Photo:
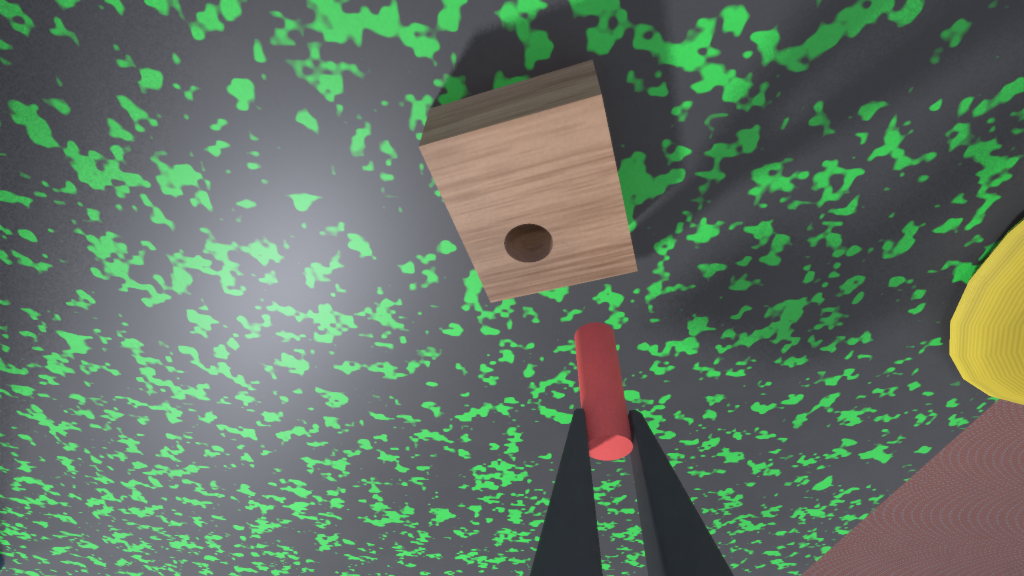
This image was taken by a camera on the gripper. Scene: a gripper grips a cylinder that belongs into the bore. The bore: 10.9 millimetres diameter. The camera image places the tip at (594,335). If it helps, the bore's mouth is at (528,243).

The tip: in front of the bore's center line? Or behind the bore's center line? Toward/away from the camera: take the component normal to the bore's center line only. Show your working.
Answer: Tip at (594,335), bore at (528,243)
Gap along the axis ≈ 1.0 mm
Pushed straight in, it lands at (593,333)
Its miss has a component of 93.7 px away from the viewer
Scale that way ≈ 3.05 px/mm
Offset = 93.7 / 3.05 = 30.7 mm
Final answer: behind
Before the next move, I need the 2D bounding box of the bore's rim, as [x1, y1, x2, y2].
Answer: [504, 223, 553, 262]
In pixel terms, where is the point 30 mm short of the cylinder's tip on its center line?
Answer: (607,438)
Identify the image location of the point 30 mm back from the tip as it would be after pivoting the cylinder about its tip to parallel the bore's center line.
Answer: (607,438)
